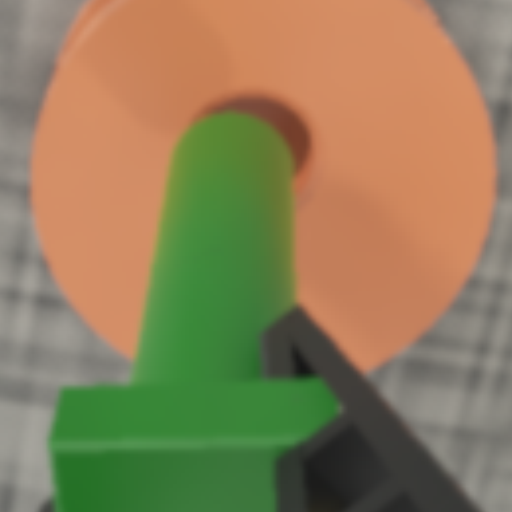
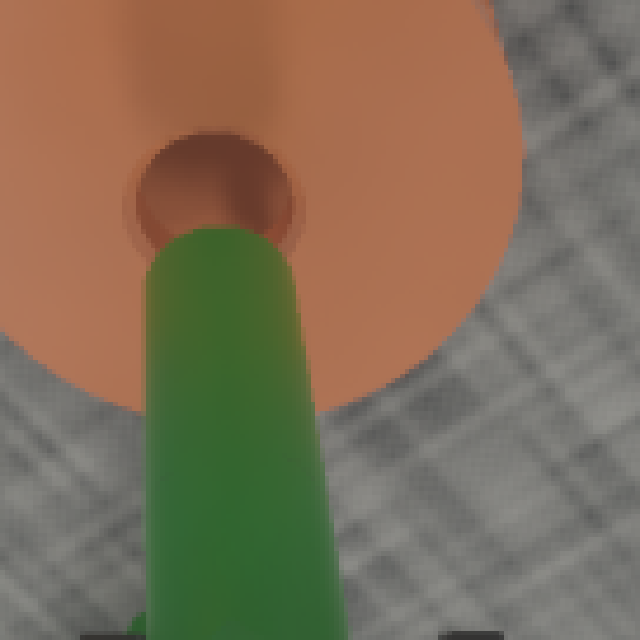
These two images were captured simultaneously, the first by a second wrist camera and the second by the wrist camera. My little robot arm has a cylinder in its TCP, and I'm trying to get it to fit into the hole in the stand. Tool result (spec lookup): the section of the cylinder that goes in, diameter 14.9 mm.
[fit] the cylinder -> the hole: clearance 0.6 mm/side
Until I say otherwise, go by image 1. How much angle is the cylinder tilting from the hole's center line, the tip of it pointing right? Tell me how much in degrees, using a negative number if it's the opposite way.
3

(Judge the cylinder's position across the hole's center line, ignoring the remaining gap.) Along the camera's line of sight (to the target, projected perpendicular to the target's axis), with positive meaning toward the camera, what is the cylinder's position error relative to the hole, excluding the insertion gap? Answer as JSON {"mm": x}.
{"mm": 2}

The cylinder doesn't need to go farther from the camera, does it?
Yes, it does.

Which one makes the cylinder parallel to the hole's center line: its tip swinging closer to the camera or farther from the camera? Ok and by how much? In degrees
farther, 2°

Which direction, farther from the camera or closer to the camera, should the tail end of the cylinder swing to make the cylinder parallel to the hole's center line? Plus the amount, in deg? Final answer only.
closer, 2°

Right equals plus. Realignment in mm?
3 mm
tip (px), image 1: [230, 172]
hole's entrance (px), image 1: [252, 159]
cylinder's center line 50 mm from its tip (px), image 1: [215, 376]
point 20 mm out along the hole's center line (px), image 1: [258, 214]
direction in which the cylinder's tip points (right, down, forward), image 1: [0.06, -0.29, 0.95]
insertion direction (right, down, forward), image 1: [0.01, -0.25, 0.97]
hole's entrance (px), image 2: [214, 210]
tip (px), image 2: [219, 294]
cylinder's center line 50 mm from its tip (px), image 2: [245, 608]
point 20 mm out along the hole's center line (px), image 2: [207, 304]
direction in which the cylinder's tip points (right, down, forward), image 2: [-0.06, -0.53, 0.84]
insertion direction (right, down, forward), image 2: [0.01, -0.54, 0.84]
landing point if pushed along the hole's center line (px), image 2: [222, 242]
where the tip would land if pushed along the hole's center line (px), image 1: [228, 142]
